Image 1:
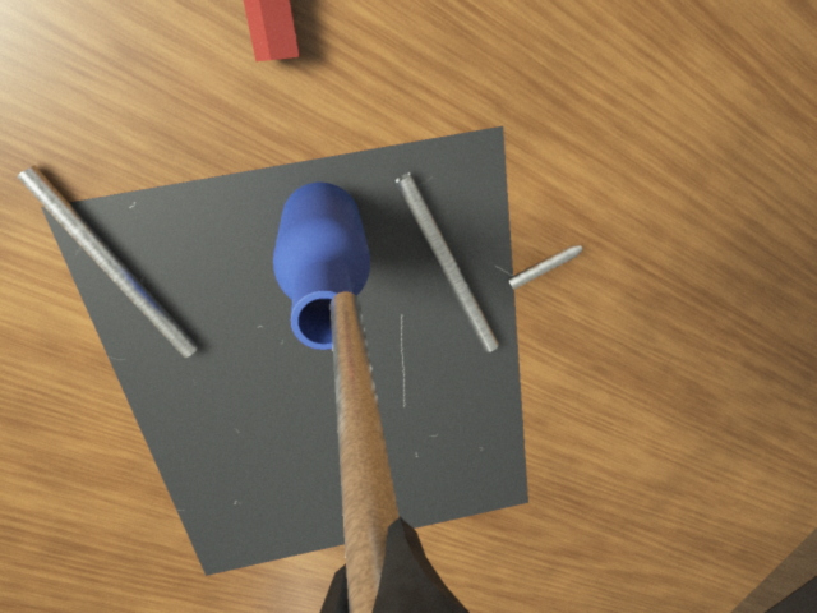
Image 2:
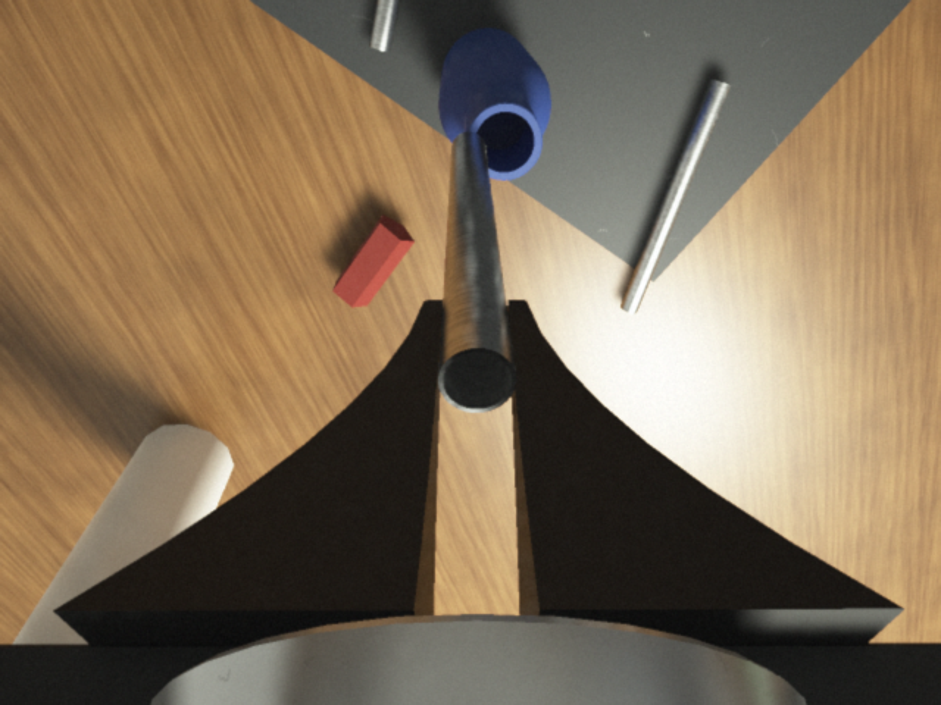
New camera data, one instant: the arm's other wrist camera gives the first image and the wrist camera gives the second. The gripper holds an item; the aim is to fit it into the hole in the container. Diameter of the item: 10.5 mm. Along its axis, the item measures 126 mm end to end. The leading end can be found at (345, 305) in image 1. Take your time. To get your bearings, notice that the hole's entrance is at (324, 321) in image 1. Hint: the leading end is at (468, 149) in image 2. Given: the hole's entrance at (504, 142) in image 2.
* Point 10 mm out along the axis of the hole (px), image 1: (324, 334)
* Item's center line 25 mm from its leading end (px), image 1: (349, 339)
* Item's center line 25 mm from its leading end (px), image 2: (469, 172)
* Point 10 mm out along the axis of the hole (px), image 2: (506, 150)
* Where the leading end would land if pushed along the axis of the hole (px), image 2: (468, 145)
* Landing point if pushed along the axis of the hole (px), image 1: (344, 299)
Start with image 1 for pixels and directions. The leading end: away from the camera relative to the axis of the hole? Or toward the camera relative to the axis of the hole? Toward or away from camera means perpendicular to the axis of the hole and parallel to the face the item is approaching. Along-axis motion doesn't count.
Toward
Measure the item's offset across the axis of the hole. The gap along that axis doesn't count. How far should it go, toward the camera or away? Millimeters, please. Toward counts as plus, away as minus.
-8 mm
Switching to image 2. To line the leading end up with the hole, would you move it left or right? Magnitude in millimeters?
11 mm right
